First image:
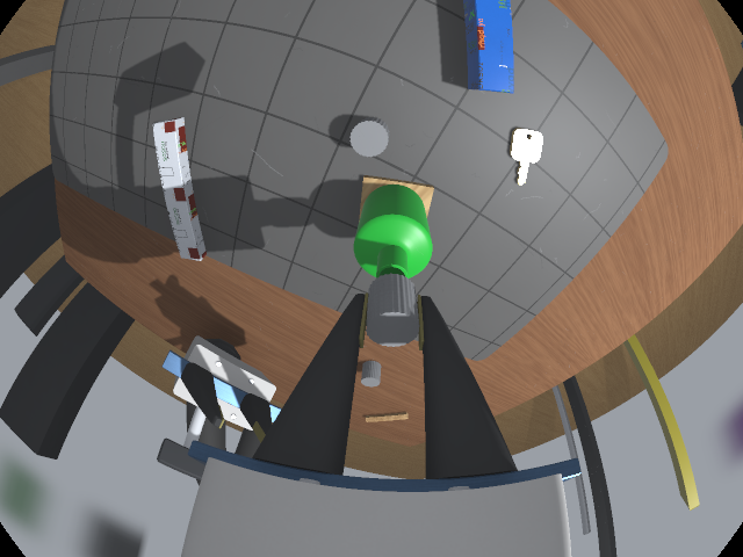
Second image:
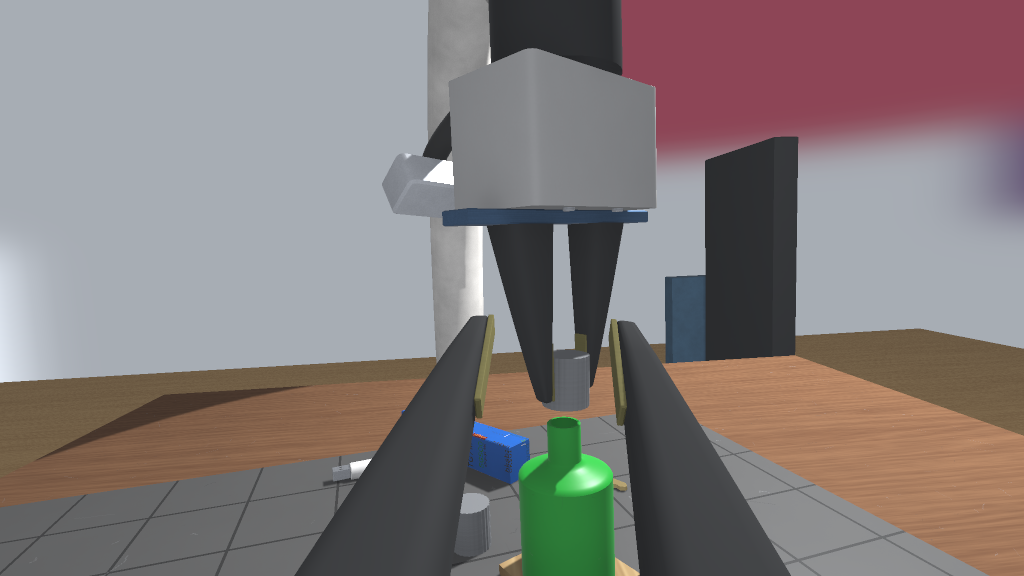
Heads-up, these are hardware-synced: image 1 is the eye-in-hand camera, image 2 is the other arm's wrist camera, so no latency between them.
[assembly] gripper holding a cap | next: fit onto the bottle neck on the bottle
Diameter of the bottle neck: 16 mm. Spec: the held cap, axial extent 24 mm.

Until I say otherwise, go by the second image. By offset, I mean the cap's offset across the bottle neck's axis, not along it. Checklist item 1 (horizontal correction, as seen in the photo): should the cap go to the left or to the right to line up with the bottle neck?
Left
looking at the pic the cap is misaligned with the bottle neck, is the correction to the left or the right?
to the left
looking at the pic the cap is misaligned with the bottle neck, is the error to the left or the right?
to the right
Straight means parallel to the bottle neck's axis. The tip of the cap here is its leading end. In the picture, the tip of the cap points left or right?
left
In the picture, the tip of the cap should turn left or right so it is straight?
right
